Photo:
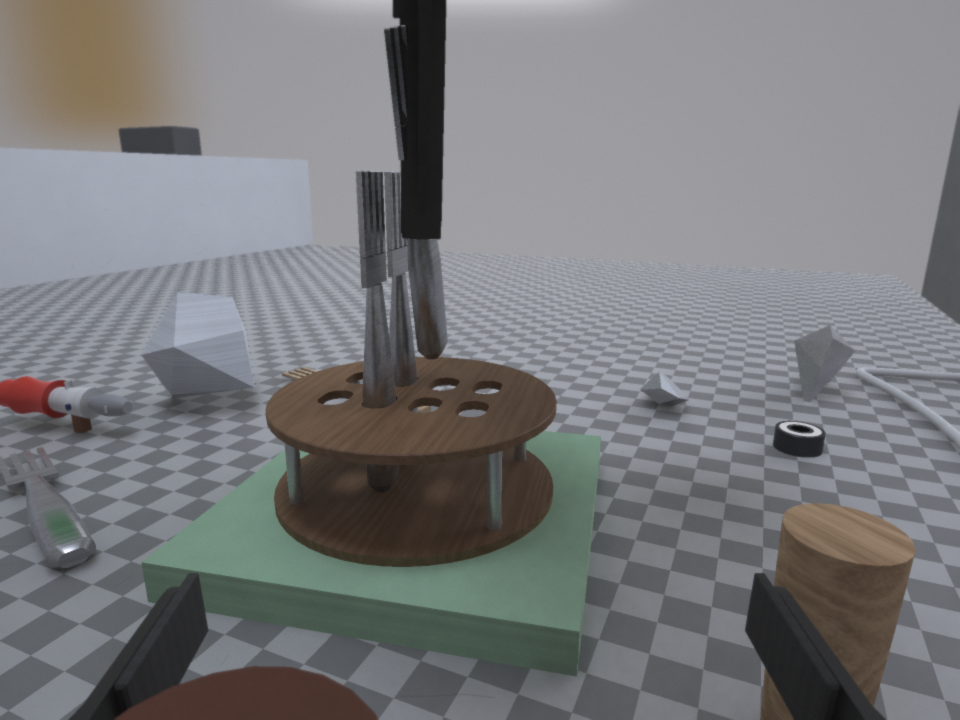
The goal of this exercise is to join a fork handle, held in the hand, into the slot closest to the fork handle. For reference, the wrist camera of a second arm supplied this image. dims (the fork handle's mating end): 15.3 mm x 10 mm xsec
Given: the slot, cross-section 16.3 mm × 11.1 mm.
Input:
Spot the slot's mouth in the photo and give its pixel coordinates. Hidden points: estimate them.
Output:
[444, 383]
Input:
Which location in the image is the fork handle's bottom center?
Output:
[433, 353]
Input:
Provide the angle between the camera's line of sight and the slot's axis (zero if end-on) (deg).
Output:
72 degrees
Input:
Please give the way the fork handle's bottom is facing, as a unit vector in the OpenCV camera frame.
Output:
[0.05, 0.85, 0.52]
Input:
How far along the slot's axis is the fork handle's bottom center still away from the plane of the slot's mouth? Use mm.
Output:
11.4 mm
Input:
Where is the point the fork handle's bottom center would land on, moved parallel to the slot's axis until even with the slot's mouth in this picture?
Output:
[434, 380]
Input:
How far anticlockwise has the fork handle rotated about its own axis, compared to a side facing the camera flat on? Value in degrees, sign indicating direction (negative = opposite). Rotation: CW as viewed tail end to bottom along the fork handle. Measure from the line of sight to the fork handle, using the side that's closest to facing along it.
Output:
-26
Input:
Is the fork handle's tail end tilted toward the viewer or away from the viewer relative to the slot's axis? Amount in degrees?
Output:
toward, 15 degrees
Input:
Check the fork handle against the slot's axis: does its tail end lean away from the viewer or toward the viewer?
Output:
toward
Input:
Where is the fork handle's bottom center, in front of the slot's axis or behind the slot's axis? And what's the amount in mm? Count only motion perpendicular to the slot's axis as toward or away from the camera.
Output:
behind, 4.0 mm
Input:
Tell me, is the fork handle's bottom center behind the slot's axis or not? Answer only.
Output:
yes
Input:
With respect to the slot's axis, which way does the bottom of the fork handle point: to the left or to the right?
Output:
right
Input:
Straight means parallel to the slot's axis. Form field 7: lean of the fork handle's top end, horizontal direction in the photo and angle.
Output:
Left, 4°
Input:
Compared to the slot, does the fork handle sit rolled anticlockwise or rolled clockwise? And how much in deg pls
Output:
clockwise, 7 degrees
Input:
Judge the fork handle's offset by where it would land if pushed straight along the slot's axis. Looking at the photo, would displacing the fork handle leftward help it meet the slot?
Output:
No
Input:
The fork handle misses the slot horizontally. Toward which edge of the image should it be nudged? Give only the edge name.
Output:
right
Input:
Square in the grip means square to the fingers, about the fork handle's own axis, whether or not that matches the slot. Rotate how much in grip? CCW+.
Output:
+28°
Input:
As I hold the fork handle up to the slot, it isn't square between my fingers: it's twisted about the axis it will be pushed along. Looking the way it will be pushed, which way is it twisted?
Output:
Clockwise
